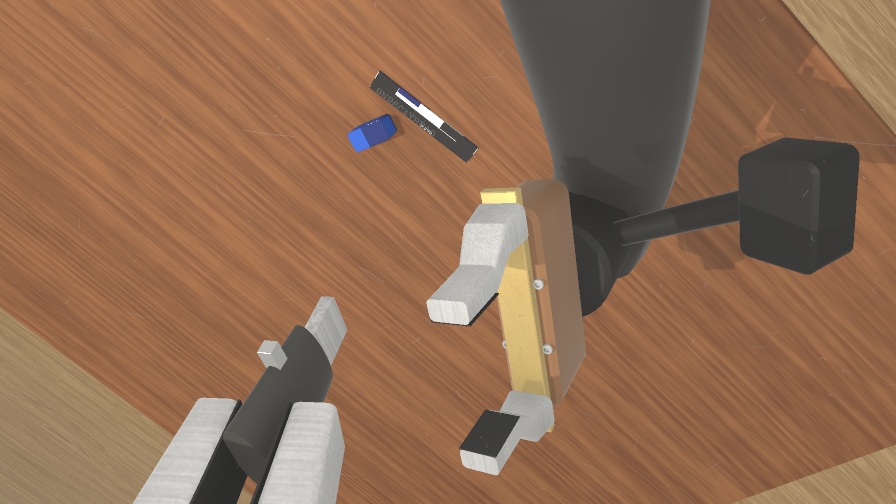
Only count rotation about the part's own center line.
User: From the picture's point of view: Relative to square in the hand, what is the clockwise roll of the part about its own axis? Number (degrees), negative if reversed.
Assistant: -7

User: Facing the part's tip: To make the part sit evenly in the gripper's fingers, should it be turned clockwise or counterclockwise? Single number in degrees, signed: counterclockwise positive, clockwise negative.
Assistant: +7
